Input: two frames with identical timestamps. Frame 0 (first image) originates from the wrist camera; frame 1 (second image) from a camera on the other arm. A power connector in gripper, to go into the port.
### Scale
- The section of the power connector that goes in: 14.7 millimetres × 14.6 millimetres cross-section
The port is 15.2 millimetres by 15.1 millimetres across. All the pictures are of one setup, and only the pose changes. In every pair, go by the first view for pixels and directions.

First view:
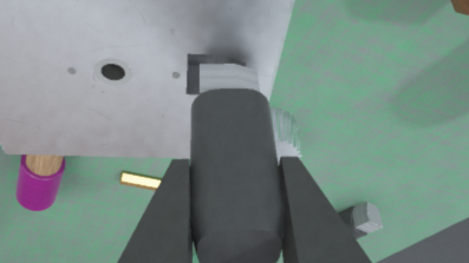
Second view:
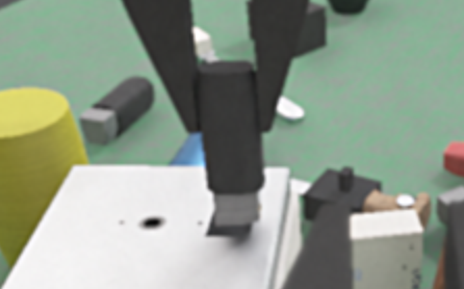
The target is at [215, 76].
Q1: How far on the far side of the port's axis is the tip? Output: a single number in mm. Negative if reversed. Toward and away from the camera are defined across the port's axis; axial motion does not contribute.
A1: 0.4
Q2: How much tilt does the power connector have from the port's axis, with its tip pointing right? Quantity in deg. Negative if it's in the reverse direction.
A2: -0.6
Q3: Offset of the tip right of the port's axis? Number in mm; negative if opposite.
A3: 3.3
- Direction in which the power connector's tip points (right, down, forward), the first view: [-0.04, -0.77, 0.63]

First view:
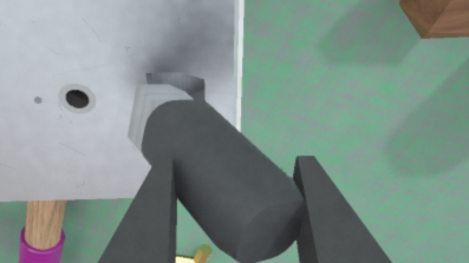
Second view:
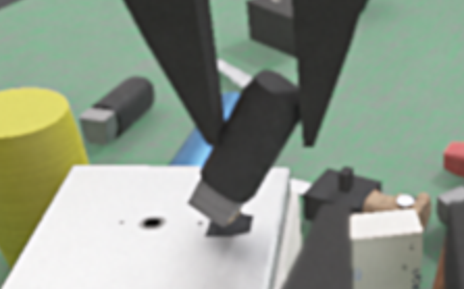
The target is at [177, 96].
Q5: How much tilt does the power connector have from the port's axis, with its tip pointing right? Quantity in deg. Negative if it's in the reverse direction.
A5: -29.4
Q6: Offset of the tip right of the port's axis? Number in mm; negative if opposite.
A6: -5.0
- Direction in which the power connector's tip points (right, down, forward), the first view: [-0.54, -0.58, 0.61]

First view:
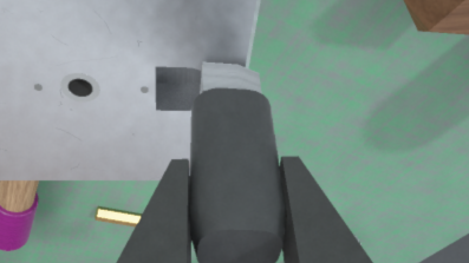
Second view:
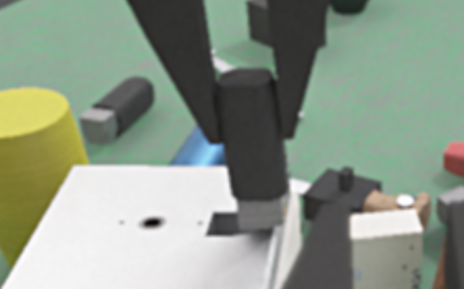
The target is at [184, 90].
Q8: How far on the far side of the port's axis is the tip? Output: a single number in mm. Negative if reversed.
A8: -0.8
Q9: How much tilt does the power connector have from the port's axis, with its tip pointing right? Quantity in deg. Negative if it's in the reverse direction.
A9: 2.2
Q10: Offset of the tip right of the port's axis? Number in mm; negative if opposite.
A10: 11.5
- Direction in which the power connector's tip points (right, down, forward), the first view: [-0.04, -0.77, 0.63]

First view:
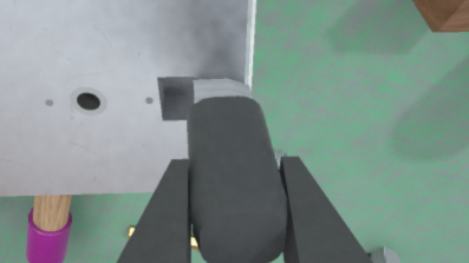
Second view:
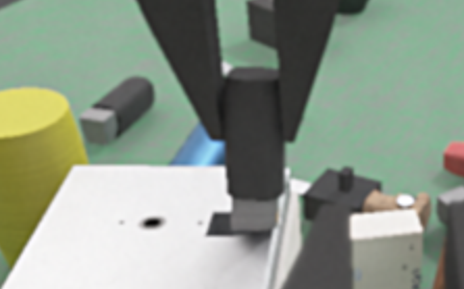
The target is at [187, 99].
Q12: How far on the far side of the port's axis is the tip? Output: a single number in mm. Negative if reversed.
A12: 0.2
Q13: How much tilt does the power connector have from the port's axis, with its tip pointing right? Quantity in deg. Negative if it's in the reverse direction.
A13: -2.5
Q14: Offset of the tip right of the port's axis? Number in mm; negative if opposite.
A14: 9.0
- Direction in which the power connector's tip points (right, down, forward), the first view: [-0.09, -0.66, 0.75]

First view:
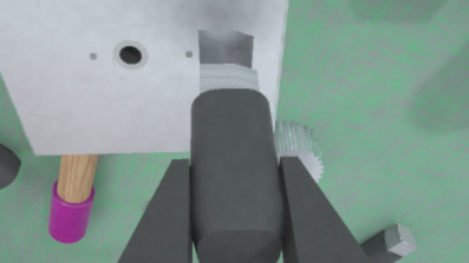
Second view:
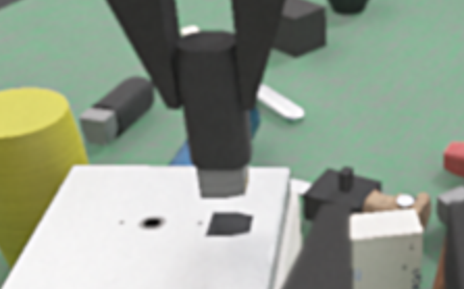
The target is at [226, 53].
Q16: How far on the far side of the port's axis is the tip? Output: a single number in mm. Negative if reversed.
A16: 0.0
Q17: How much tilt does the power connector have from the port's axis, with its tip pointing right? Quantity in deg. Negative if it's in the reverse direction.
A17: 0.0
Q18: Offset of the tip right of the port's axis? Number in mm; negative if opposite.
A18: 0.0
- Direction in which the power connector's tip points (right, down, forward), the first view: [-0.04, -0.77, 0.63]
